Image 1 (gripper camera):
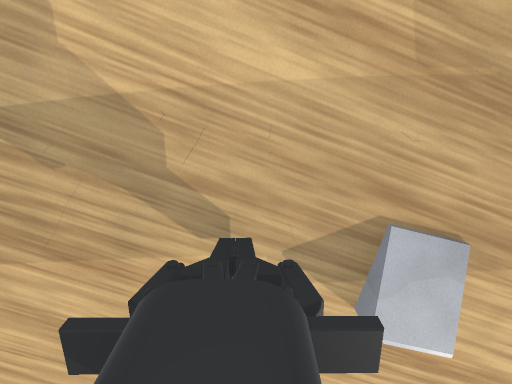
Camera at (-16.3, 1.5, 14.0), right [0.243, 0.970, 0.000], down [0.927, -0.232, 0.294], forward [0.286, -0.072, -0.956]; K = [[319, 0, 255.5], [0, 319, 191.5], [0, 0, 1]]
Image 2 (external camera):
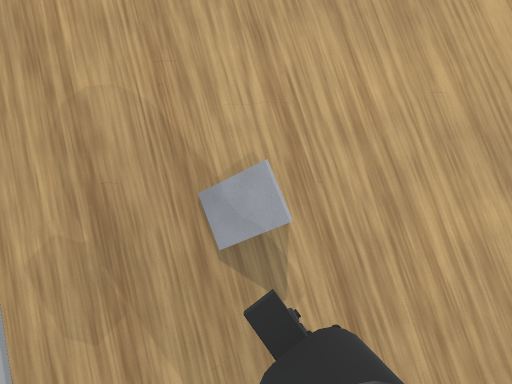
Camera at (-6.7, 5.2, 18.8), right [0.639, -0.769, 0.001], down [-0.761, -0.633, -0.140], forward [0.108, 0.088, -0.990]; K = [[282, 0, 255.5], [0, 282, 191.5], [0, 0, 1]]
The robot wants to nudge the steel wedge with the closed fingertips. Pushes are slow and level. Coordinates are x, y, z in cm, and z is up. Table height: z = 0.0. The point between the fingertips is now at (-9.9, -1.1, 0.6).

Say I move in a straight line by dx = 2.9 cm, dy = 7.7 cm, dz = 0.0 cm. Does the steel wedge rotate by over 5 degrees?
Yes

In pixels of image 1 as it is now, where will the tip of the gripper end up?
(408, 266)

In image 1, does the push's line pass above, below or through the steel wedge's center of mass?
Above it
